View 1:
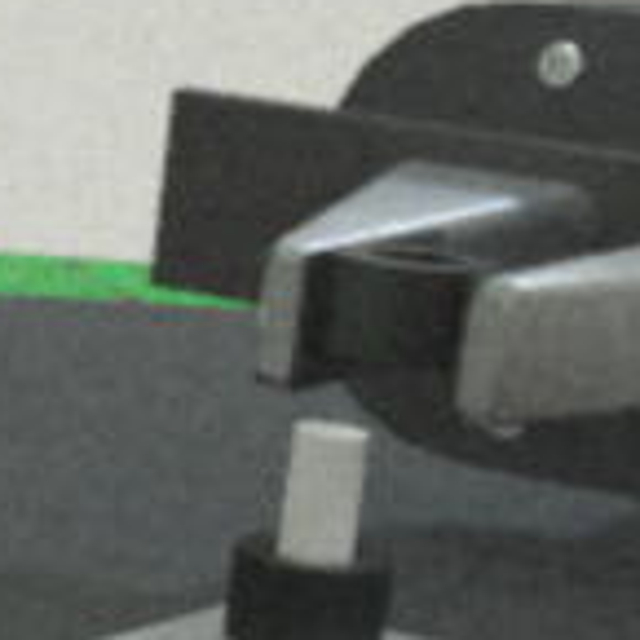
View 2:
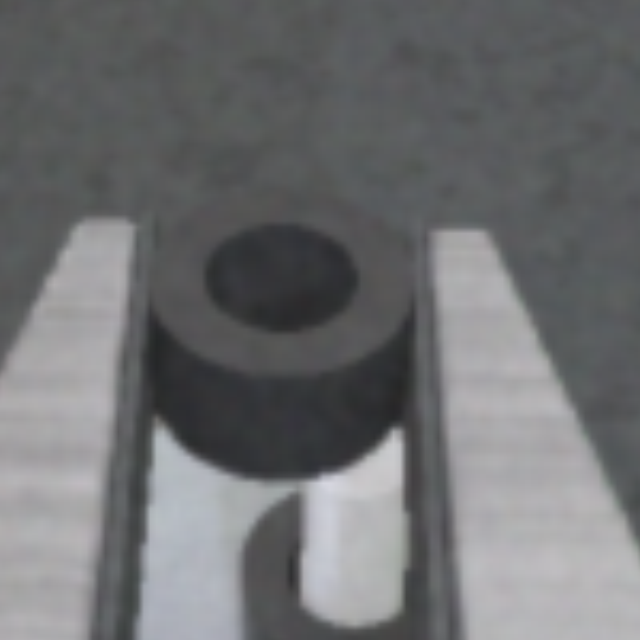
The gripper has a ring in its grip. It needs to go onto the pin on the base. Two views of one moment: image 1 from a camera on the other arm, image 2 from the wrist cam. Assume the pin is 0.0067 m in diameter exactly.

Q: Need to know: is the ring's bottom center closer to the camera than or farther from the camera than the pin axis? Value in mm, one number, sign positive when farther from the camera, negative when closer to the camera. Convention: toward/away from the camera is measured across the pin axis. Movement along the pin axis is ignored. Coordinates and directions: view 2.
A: -1.5
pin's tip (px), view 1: (332, 430)
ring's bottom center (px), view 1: (399, 356)
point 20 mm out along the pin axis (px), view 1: (363, 212)
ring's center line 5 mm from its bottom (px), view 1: (407, 301)
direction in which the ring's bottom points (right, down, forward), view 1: [-0.10, 0.96, 0.28]
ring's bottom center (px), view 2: (279, 386)
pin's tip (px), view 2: (358, 454)
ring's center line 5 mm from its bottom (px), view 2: (280, 326)
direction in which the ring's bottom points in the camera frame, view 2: [-0.01, 0.78, 0.62]
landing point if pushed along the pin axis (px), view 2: (278, 471)
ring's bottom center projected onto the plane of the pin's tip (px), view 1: (387, 438)

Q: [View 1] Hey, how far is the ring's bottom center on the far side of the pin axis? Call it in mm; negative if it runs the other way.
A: -0.5

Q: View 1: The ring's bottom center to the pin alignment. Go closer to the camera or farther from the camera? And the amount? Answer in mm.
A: farther, 0.5 mm
